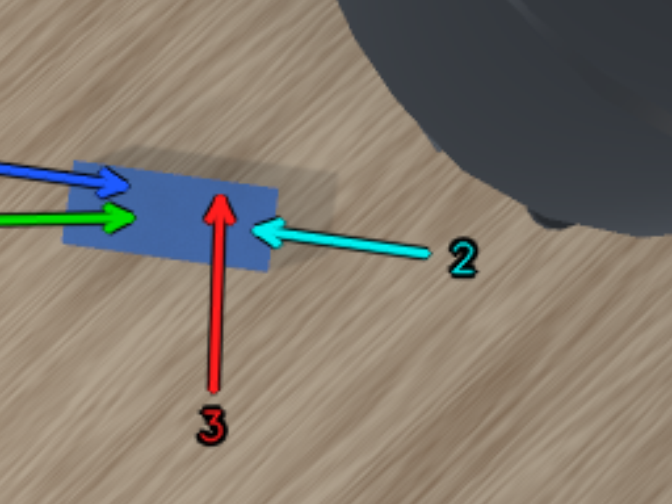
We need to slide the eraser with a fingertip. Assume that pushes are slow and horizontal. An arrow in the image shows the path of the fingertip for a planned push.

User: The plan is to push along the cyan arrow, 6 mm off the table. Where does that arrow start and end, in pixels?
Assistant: From (425, 253) to (257, 230)

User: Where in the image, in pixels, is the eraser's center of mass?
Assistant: (170, 217)

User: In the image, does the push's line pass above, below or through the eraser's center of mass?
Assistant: Through it

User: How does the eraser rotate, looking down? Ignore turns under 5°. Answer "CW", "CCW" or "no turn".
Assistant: no turn
